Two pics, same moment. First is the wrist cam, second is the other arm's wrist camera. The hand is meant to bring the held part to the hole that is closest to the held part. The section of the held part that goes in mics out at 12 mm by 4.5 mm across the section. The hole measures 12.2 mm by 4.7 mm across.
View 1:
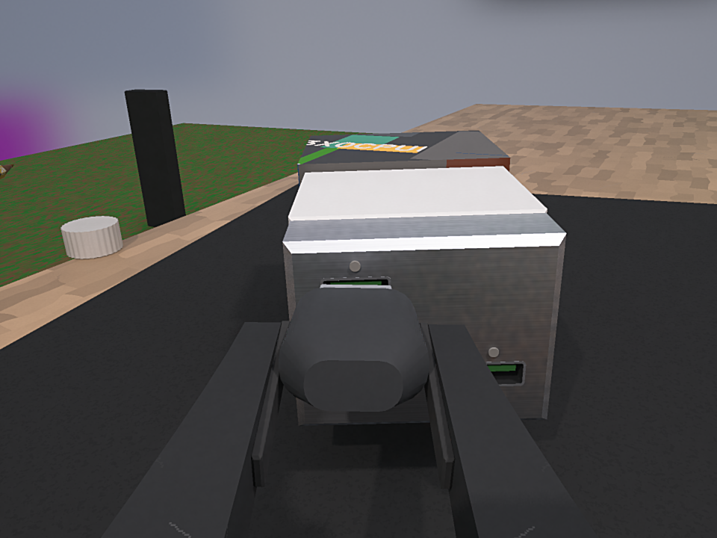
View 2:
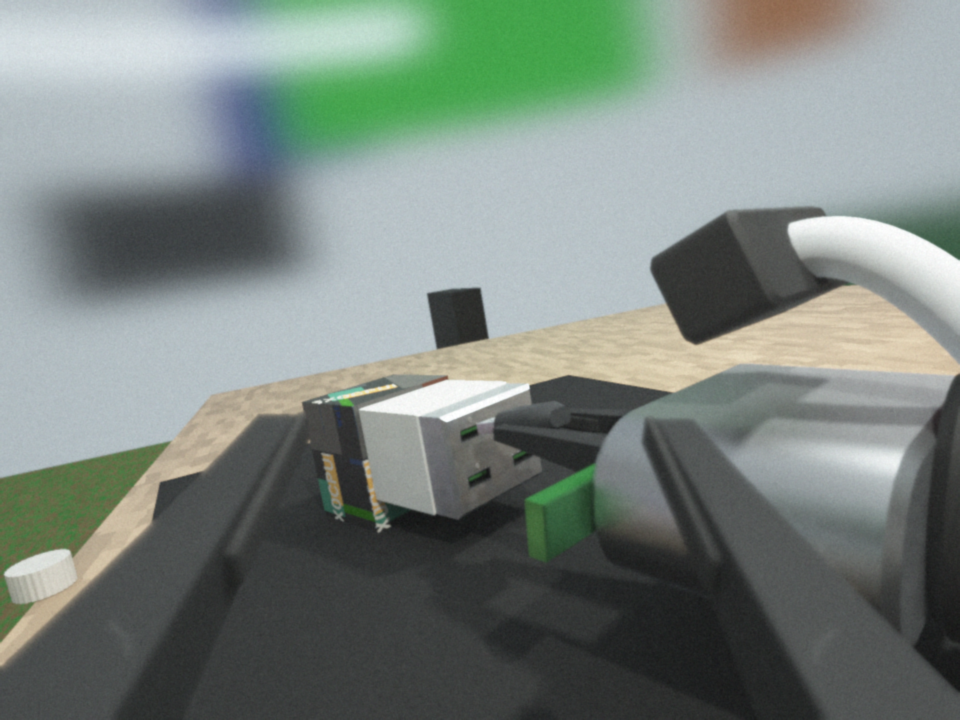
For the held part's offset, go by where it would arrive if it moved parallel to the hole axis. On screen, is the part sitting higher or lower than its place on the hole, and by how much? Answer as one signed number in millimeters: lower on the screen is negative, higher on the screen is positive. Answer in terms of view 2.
+3.2 mm
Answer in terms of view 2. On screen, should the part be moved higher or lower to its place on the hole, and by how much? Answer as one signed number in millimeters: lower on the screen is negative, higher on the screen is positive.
-3.2 mm
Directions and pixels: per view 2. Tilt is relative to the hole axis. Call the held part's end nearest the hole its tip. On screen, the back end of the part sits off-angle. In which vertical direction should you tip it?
Down
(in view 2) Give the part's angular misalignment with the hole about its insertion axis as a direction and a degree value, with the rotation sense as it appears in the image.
clockwise 3 deg
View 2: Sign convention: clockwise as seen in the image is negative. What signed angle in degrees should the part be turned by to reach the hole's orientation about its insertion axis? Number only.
3
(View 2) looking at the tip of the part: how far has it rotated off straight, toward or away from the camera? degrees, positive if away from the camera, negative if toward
+3°
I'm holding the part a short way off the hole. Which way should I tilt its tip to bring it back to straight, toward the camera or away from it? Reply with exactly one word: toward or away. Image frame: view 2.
toward
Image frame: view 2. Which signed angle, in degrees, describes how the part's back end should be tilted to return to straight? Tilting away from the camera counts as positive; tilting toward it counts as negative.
+3°
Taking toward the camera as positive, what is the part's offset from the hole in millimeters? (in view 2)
1.1 mm
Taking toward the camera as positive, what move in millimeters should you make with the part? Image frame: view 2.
-1.1 mm
